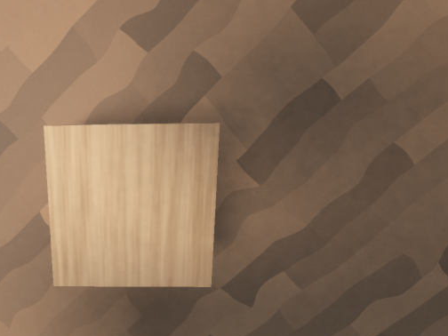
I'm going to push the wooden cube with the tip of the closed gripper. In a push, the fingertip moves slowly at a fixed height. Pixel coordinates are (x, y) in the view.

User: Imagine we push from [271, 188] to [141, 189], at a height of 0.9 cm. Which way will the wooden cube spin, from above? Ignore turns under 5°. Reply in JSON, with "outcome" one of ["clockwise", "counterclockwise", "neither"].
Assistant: {"outcome": "neither"}
